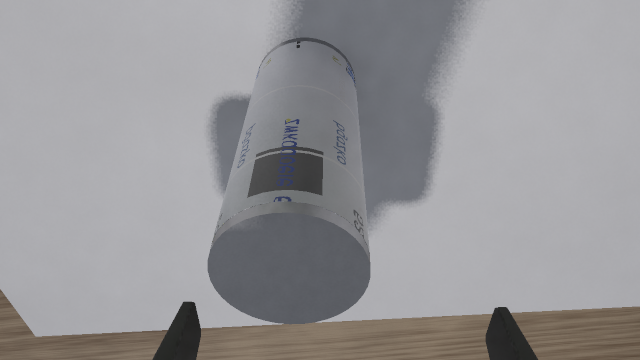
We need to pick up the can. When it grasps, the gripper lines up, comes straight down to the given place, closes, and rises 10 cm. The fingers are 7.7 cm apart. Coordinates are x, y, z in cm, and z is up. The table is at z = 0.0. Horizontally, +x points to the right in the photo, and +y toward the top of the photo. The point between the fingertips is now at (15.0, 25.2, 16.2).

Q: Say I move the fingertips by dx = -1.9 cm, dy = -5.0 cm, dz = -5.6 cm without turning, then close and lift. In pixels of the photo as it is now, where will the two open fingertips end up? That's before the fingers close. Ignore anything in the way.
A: (198, 279) and (385, 282)

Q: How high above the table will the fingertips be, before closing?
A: 10.6 cm

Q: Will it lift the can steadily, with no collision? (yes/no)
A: no

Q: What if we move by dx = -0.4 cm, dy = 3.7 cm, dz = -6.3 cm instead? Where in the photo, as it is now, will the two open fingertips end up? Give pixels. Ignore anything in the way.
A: (212, 80) and (453, 83)
